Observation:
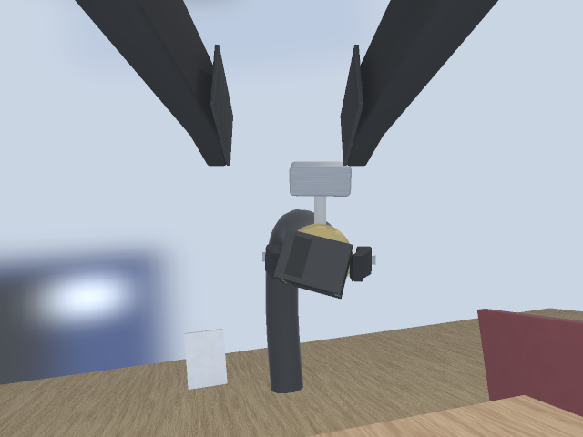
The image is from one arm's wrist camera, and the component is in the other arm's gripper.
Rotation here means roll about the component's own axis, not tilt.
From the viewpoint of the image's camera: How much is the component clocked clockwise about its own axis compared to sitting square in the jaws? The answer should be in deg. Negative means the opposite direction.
13.5

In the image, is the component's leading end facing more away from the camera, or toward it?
Toward

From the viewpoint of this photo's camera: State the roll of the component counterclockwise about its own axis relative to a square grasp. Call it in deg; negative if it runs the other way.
-13.5

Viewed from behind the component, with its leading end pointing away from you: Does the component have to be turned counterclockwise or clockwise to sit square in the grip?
Clockwise
